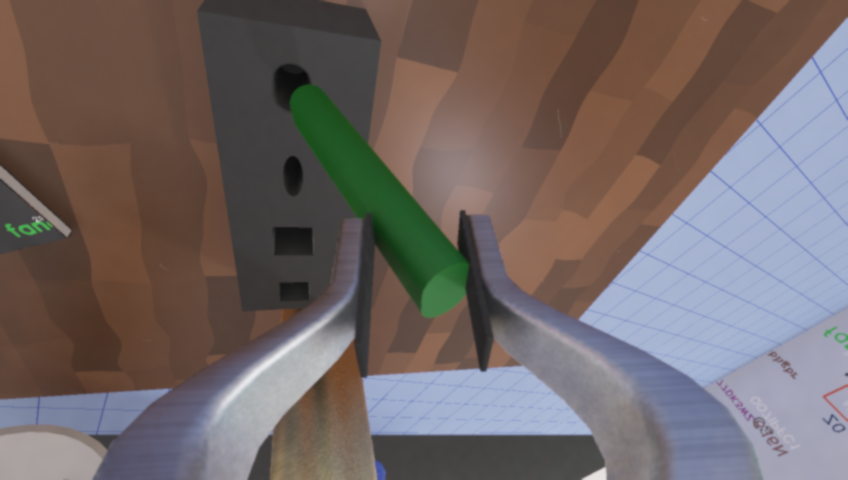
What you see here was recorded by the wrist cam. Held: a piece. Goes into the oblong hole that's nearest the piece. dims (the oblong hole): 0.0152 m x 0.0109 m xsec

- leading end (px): [310, 110]
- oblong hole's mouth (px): [292, 89]
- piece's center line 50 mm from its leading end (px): [390, 216]
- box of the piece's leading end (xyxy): [290, 84, 329, 133]
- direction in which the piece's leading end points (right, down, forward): [-0.51, -0.65, 0.57]
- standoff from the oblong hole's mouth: 16.1 mm
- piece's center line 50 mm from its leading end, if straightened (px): [315, 221]
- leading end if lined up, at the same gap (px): [291, 112]
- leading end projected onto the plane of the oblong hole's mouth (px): [309, 87]
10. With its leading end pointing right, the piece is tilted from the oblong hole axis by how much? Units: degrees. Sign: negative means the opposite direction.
-18
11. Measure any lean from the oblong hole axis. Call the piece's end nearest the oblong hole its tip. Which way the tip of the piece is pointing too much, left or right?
It points too much to the left.
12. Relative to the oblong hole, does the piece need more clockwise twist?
Yes.
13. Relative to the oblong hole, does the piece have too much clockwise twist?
No.
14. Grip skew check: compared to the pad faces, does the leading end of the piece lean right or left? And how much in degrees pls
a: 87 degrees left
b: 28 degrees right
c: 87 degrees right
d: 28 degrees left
d
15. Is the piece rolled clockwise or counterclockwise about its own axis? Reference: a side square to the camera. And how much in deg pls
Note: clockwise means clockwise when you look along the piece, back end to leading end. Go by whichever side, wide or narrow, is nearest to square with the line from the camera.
clockwise, 24 degrees
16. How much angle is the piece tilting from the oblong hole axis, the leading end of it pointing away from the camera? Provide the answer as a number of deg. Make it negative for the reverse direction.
-1
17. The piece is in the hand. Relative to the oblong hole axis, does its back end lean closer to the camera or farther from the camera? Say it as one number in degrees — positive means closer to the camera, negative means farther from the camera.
-1
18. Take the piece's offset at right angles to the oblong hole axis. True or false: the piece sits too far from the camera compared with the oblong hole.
False
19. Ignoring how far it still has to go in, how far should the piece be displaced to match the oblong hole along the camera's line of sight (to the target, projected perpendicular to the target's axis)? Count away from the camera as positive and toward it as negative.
+1.2 mm
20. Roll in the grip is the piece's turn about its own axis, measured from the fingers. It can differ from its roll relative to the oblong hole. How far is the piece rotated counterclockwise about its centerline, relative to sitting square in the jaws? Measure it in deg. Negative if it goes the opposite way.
-2
